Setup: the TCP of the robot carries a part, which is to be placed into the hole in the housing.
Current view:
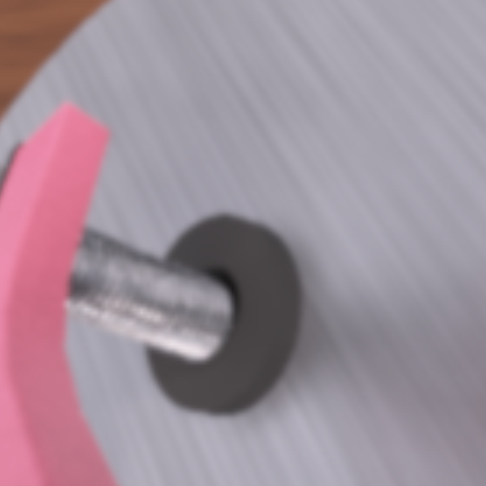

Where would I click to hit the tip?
[203, 320]
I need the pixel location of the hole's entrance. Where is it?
[209, 308]
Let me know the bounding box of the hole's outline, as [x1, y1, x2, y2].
[180, 266, 239, 352]
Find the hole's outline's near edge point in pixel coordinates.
[238, 315]
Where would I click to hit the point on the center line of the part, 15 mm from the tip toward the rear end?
[116, 286]
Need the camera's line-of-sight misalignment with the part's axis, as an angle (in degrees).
38°
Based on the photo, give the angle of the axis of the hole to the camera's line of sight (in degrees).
43°
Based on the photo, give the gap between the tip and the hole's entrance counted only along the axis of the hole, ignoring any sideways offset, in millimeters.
3.9 mm
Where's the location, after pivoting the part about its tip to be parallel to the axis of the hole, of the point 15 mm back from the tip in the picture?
[103, 296]
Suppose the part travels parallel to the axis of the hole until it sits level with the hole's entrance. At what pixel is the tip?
[226, 325]
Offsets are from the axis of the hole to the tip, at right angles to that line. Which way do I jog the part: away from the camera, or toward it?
away
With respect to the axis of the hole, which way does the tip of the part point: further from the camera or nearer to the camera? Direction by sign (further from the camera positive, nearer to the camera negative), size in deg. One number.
6
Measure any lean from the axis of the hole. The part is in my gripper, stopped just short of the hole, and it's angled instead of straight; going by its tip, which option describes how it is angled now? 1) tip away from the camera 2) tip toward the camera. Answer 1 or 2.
1
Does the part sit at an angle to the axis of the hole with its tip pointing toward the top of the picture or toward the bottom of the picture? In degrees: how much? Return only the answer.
Down, 4°
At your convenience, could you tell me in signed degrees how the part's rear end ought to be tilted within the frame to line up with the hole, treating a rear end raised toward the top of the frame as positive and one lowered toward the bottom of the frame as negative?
-4°
